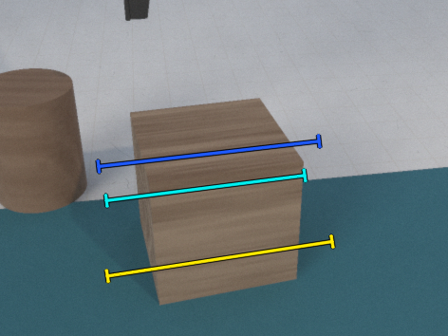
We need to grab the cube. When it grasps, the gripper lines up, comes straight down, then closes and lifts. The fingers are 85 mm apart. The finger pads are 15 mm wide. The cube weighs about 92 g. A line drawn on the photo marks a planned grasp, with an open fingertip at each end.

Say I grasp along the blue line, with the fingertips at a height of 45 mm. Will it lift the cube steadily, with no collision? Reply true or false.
true
